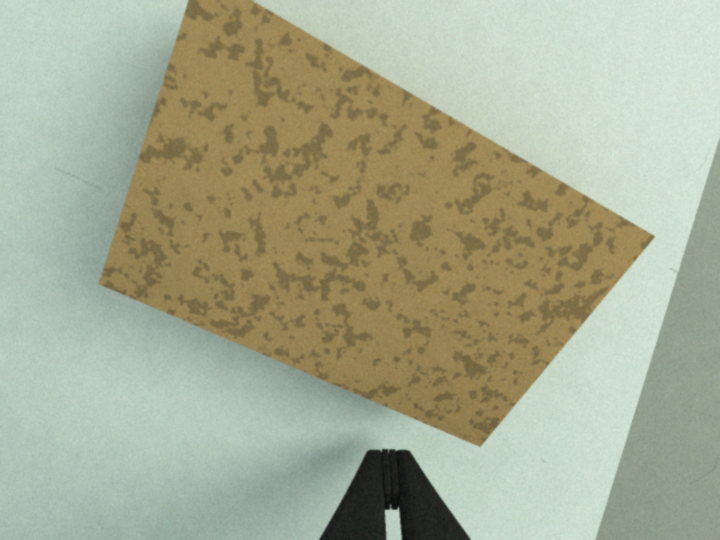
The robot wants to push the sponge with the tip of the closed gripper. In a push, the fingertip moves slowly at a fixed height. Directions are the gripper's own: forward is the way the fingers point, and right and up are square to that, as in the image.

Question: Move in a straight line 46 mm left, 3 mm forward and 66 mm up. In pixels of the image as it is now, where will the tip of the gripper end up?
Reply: (211, 248)

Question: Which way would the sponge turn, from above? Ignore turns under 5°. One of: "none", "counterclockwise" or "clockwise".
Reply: clockwise
